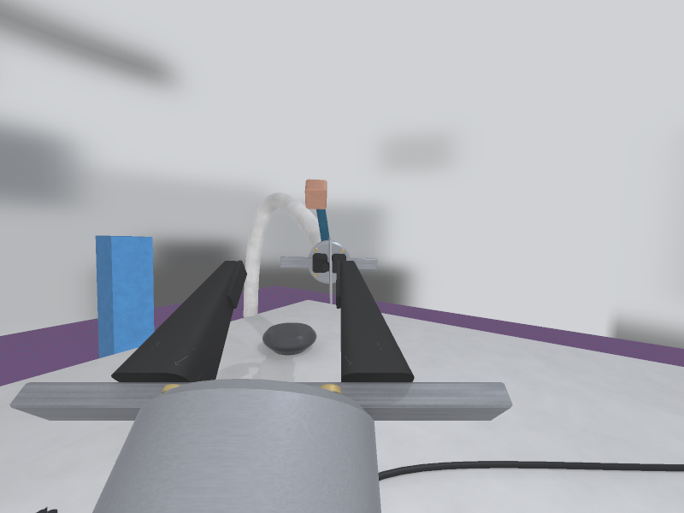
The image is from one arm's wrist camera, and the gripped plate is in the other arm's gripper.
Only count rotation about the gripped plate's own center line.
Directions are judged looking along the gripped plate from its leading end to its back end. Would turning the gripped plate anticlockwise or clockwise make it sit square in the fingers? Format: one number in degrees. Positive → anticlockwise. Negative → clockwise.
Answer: -2

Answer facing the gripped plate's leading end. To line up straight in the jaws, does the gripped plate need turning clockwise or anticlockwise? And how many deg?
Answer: clockwise, 2 degrees
